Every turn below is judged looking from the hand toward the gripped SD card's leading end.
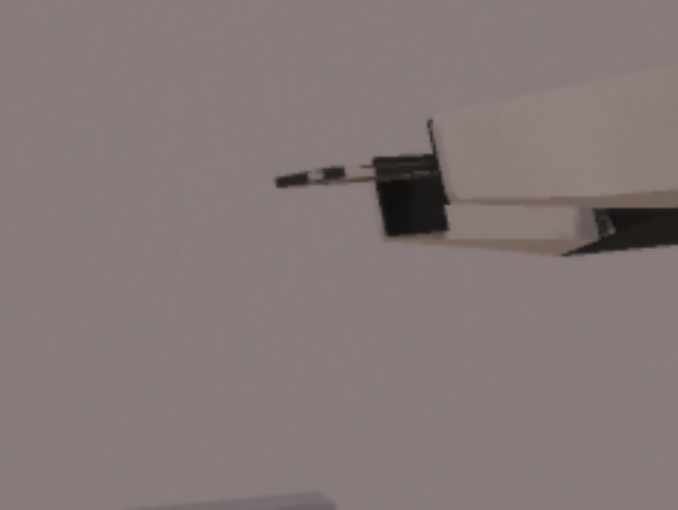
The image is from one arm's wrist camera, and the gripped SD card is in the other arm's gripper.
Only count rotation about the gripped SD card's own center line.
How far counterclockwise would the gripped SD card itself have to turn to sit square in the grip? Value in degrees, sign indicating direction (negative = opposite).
-12
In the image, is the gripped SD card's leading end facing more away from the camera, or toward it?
Toward
